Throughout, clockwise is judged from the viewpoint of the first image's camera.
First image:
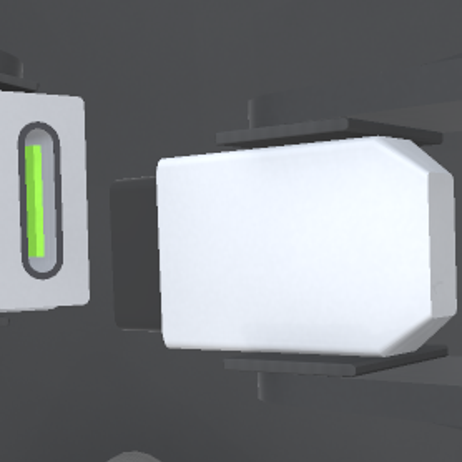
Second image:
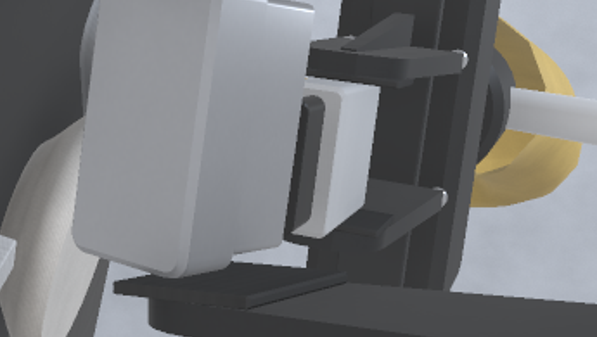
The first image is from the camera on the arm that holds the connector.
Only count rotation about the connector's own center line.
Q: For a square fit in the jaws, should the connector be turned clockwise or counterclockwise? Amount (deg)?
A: 0°
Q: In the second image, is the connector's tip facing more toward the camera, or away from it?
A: toward
